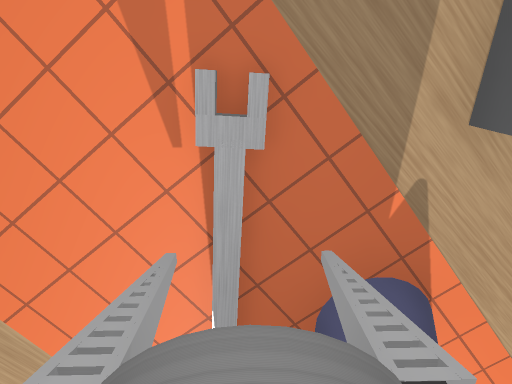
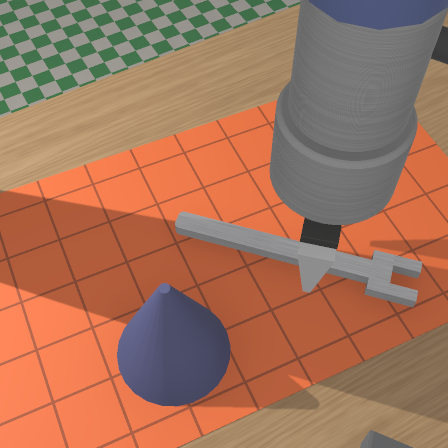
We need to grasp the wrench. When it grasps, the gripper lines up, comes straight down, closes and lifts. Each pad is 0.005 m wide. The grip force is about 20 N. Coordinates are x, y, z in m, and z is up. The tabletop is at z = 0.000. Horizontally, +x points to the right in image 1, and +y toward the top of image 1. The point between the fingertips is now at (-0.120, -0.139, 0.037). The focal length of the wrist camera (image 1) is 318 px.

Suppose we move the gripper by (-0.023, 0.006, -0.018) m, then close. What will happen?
The fingers miss it, and close on air.

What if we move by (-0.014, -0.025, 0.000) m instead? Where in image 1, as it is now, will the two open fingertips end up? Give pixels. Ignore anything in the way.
(149, 306) and (286, 303)

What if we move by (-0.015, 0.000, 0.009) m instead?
(133, 269) and (288, 267)

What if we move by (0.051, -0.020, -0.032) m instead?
(286, 255) and (398, 253)

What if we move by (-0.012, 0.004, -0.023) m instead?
(160, 224) and (286, 223)

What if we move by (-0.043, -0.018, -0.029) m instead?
(109, 257) and (227, 255)

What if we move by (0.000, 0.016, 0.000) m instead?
(173, 224) and (324, 222)
